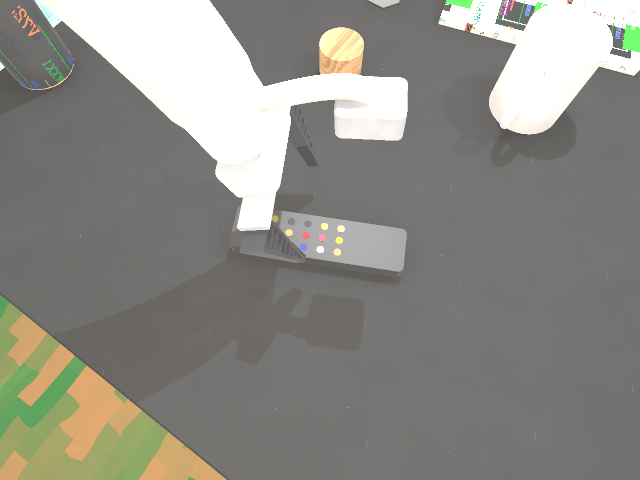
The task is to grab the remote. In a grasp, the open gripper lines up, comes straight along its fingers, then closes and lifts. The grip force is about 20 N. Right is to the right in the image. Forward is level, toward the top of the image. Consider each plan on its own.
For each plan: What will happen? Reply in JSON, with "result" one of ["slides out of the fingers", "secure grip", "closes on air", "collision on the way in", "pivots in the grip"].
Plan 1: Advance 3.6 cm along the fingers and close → {"result": "secure grip"}
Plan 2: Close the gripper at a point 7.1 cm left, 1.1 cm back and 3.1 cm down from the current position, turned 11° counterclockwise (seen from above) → {"result": "slides out of the fingers"}
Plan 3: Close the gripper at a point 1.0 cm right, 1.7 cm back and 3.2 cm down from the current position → {"result": "secure grip"}
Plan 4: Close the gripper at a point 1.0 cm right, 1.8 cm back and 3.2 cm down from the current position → {"result": "secure grip"}
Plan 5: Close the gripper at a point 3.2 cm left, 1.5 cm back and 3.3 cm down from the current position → {"result": "secure grip"}
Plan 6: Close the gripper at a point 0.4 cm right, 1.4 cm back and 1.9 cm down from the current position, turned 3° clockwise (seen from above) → {"result": "closes on air"}
